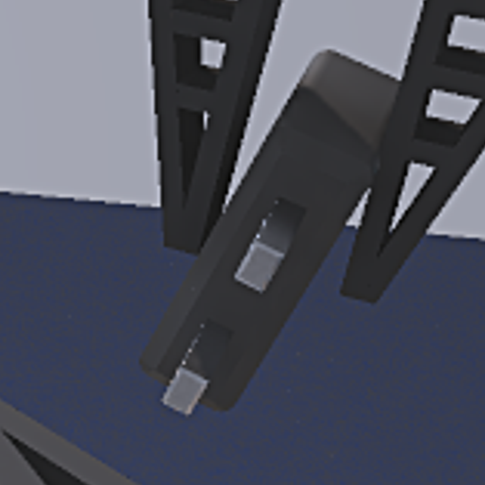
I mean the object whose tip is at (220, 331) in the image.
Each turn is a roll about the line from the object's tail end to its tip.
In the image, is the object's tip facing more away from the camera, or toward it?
toward

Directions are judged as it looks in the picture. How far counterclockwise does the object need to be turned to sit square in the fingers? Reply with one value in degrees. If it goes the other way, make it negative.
14
